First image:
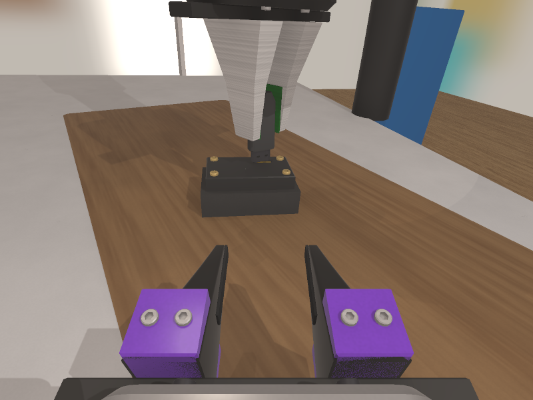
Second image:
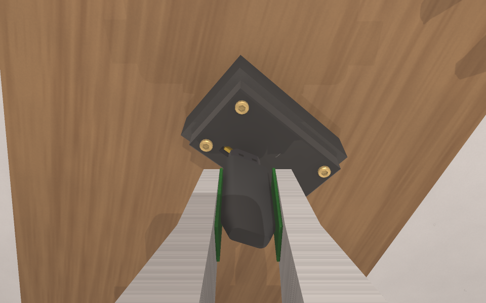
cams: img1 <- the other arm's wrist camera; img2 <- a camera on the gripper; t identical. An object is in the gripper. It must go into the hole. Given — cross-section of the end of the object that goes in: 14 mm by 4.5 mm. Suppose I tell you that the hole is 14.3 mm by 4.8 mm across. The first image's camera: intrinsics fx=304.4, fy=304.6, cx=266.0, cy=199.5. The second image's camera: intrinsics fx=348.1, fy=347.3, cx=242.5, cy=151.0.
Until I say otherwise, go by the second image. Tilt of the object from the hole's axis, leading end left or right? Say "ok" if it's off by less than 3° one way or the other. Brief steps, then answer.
Leading end at (245, 155)
30 mm back along its center line: (247, 201)
If it were straight, that would be at (244, 200)
The difference has a component of 2.9 px right
At about 2.75 px/mm, that's 2.9 / 2.75 = 1.1 mm
Its back end leans asin(1.1 / 30) = 2° that way, so its leading end points left
=> ok
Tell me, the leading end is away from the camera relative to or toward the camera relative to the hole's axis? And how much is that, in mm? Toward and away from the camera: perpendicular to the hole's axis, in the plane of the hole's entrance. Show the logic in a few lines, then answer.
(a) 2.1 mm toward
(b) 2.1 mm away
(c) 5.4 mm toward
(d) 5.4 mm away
The second image: leading end at (245, 155), hole at (234, 156)
The first image: leading end at (260, 160), hole at (263, 161)
Let g be the gap along the axis, d the offset away from the second image's camera, and s the offset to the right in the second image
s ≈ 4.8 mm
In the second image it looks -0.4 mm out along the axis: 0.55 g + 0.84 d - 0.02 s = -0.4
In the first image it looks 0.5 mm out along the axis: 0.92 g + 0.27 d - 0.29 s = 0.5
Solving: g = 2.7 mm, d = -2.1 mm
=> a
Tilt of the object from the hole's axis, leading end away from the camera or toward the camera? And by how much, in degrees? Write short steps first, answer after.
If it were straight, the object would be seen about 33° from end-on
It's seen about 34° from end-on
Its back end leans 34 - 33 = 1° away from the camera, so its leading end points toward the camera
=> Toward, 1°
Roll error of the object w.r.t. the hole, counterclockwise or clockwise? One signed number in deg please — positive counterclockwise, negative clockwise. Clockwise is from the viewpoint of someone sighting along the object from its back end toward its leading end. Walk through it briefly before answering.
Across its leading end, its midline runs from (230, 150) to (259, 161)
Matched to the hole, that would run from (232, 147) to (257, 164)
So it's rolled about 15° counterclockwise
=> 15
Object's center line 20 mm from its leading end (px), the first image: (261, 133)
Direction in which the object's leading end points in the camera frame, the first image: [-0.01, 0.85, 0.52]
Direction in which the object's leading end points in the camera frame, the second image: [-0.02, -0.55, 0.84]
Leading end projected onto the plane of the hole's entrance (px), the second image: (245, 152)
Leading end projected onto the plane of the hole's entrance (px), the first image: (260, 163)
